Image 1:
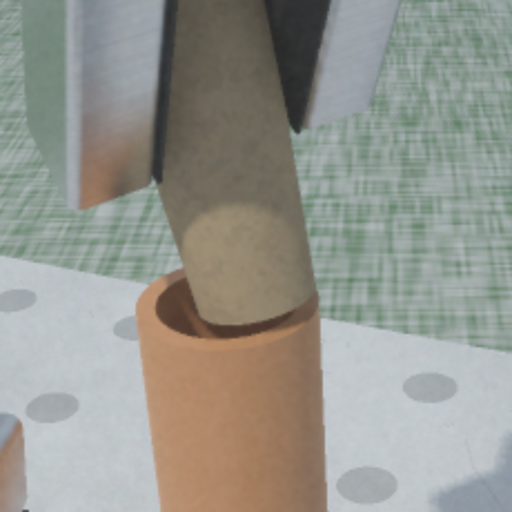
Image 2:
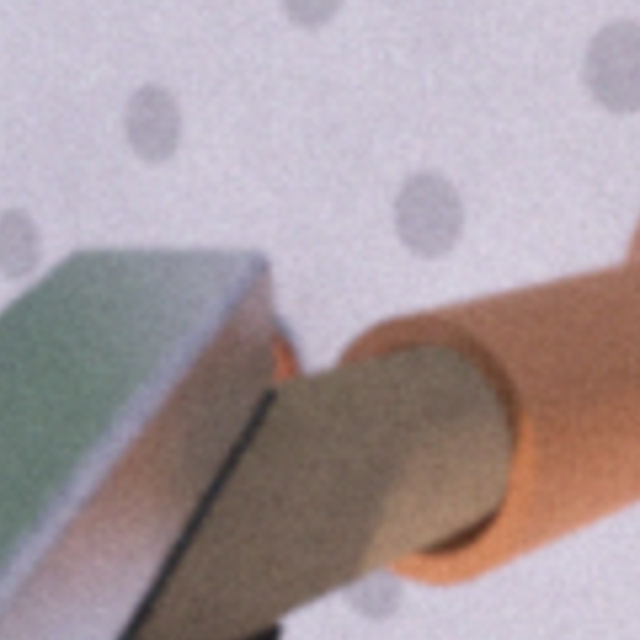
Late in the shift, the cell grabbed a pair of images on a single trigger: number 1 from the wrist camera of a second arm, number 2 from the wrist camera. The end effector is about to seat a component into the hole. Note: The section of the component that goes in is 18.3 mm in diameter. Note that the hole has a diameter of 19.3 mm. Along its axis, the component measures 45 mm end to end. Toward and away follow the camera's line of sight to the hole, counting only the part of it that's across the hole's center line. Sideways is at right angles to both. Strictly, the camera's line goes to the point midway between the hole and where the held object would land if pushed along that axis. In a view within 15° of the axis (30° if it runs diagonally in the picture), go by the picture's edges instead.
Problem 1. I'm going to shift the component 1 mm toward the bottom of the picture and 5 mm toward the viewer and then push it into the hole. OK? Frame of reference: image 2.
Not yet. That move goes the wrong way. Tilt the component's rear end 11 degrees toward the viewer, pivoting on its leading end. Move the component 1 mm toward the bottom of the picture and 5 mm away from the viewer. Then push it straight in.

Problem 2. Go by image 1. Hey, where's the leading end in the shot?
(256, 297)

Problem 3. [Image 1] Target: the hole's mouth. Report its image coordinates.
(227, 301)

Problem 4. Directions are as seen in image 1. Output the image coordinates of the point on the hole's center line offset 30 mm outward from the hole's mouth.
(210, 89)

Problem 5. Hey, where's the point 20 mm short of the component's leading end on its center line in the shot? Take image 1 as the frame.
(221, 154)

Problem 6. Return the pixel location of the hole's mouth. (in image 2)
(422, 450)

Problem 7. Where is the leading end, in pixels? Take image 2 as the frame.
(447, 433)

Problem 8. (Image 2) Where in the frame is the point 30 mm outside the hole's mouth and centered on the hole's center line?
(172, 536)

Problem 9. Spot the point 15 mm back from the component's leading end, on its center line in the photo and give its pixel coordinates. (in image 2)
(310, 483)

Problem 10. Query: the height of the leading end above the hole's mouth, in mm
2 mm

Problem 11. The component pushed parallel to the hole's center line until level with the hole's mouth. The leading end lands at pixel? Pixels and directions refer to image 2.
(458, 429)

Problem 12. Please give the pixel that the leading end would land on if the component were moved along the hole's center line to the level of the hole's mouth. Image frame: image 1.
(257, 308)
